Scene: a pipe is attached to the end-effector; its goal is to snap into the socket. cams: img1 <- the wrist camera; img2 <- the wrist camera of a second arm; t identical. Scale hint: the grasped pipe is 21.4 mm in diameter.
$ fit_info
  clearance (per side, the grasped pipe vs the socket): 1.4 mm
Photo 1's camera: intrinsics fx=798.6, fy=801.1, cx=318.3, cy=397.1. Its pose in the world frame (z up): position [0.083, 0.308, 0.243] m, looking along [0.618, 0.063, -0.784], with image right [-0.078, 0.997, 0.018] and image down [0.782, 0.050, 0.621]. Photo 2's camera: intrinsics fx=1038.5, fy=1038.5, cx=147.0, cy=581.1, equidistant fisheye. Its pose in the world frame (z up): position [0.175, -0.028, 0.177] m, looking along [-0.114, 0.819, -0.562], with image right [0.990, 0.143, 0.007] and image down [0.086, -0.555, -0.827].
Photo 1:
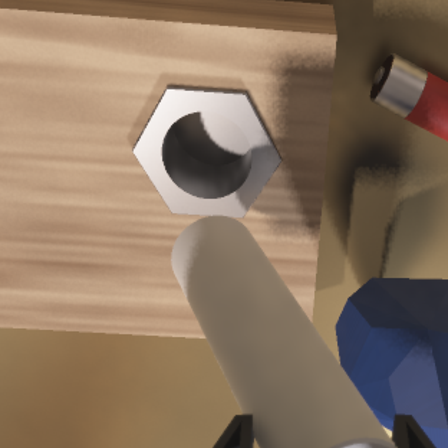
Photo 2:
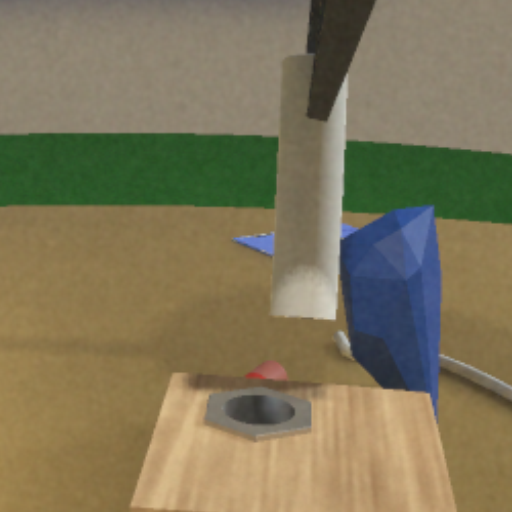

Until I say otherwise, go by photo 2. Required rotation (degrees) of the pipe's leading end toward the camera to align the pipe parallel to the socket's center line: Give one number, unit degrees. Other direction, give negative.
-20
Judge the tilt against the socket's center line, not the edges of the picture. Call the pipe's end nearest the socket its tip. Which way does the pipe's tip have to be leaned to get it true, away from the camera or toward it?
Away
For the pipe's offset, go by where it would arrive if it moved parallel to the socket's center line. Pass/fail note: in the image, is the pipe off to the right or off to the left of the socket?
Off to the right
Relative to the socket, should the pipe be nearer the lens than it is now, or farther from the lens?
Nearer
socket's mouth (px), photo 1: (206, 156)
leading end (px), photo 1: (213, 255)
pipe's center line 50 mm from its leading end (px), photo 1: (280, 370)
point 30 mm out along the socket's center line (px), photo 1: (195, 205)
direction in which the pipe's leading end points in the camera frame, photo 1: [-0.37, -0.59, 0.72]
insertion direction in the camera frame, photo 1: [-0.02, -0.62, 0.78]
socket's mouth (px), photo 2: (259, 409)
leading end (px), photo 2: (302, 317)
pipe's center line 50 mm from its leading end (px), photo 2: (310, 165)
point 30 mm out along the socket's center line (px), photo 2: (264, 325)
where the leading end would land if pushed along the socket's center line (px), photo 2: (295, 406)
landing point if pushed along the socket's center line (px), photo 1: (223, 200)
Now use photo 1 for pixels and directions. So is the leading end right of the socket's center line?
yes
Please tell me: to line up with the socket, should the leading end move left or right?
left
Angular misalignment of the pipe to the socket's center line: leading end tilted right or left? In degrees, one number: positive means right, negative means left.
-20
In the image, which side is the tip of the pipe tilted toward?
Left
